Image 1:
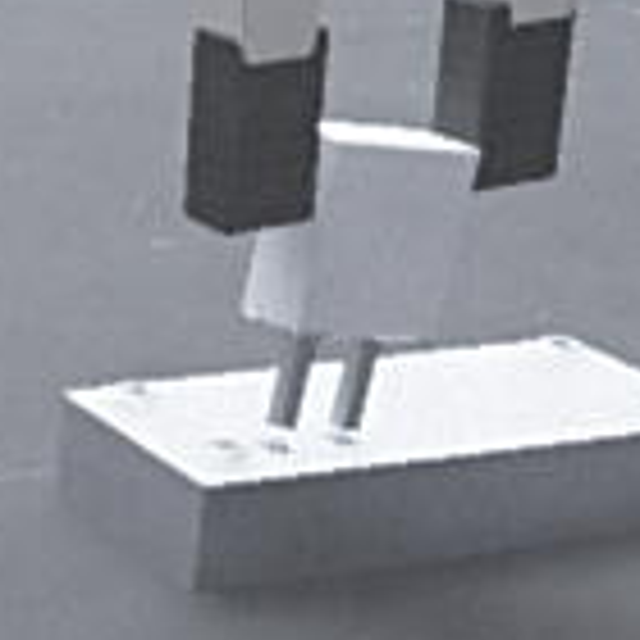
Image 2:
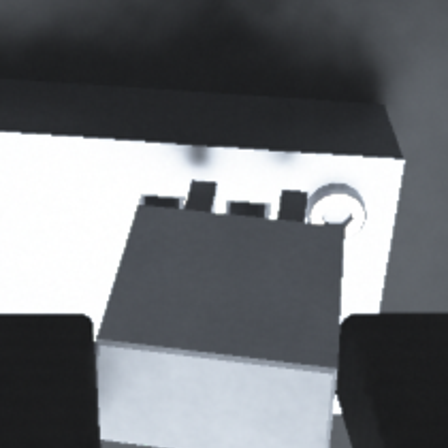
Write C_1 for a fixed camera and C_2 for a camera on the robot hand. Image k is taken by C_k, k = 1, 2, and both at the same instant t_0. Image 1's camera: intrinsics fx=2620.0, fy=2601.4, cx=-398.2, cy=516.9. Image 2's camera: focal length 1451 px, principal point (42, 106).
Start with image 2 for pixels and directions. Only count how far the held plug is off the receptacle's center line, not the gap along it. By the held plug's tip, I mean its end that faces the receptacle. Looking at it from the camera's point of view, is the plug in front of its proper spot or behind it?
front

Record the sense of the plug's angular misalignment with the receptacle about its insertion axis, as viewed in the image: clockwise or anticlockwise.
anticlockwise

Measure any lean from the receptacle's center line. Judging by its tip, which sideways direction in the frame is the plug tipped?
Right

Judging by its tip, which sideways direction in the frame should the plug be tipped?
Left

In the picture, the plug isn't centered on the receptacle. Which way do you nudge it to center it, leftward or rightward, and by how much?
Leftward, 4.3 mm
